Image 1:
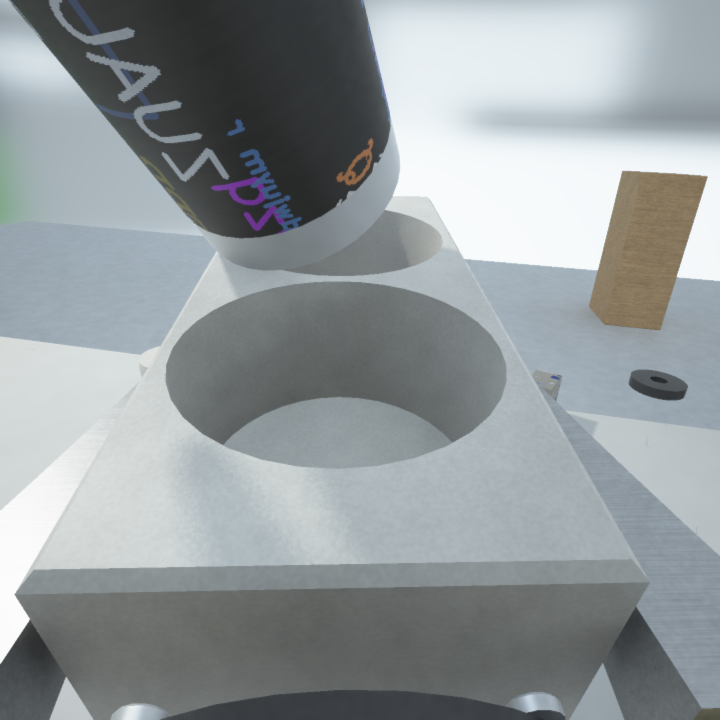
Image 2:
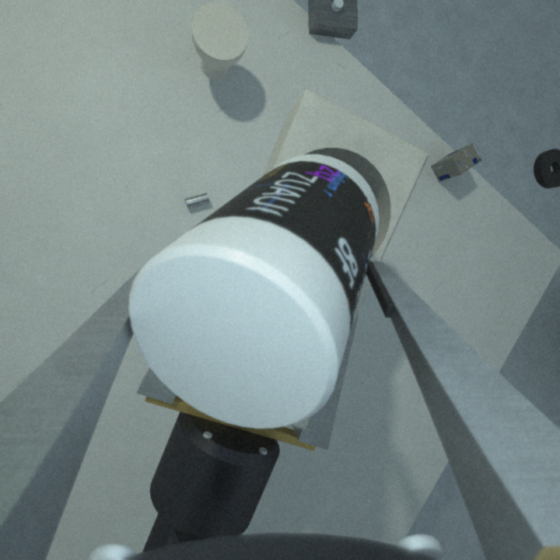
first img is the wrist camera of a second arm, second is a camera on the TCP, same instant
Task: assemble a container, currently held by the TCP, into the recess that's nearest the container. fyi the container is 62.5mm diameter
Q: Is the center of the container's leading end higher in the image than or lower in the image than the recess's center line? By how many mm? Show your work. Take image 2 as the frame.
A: Leading end at (315,218), recess at (332,213)
Gap along the axis ≈ 16.6 mm
Pushed straight in, it lands at (307,217)
Its miss has a component of 5.4 px down in the image
Scale that way ≈ 1.87 px/mm
Offset = 5.4 / 1.87 = 2.9 mm
Answer: 2.9 mm lower
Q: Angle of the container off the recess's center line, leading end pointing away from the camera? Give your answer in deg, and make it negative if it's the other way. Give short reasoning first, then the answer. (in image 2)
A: Leading end at (315,218)
50 mm back along its center line: (284,262)
If it were straight, that would be at (349,221)
The difference has a component of 56.1 px closer to the camera
At about 2.55 px/mm, that's 56.1 / 2.55 = 22.0 mm
Its rear end leans asin(22.0 / 50) = 26° that way, so its leading end points farther from the camera
Answer: +26
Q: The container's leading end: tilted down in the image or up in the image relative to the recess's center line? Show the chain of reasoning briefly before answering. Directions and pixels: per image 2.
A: Leading end at (315,218)
50 mm back along its center line: (284,262)
If it were straight, that would be at (349,221)
The difference has a component of 46.3 px down in the image
At about 2.64 px/mm, that's 46.3 / 2.64 = 17.5 mm
Its rear end leans asin(17.5 / 50) = 20° that way, so its leading end points up in the image
Answer: Up
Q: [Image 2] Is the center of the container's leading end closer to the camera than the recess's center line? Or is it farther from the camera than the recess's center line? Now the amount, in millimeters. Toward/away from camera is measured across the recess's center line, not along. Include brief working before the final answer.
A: Image 2: leading end at (315,218), recess at (332,213)
Image 1: leading end at (299,188), recess at (339,234)
Let g be the gap along the axis, d the offset away from image 2's camera, and s the offset downward in image 2
s ≈ 2.9 mm
In image 2 it looks -8.2 mm out along the axis: 0.3 g + 0.95 d - 0.02 s = -8.2
In image 1 it looks 13.4 mm out along the axis: 0.95 g + 0.11 d - 0.3 s = 13.4
Solving: g = 16.6 mm, d = -13.8 mm
Answer: 13.8 mm closer
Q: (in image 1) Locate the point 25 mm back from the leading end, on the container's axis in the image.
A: (263,116)
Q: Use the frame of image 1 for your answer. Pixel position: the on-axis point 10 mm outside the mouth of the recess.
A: (339,204)
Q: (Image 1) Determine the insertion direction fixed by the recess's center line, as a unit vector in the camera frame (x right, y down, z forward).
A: [-0.02, 0.84, 0.55]
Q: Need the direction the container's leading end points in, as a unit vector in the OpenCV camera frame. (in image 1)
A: [0.26, 0.43, 0.87]
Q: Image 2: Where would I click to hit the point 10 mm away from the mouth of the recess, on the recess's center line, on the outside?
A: (337,213)
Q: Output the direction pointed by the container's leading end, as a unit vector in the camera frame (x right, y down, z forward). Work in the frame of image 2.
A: [0.32, -0.48, 0.82]
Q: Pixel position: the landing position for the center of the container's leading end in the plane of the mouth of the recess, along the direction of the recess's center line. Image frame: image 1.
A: (301,242)
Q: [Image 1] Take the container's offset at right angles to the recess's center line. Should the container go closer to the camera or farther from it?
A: Farther
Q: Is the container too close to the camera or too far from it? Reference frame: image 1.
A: Too close
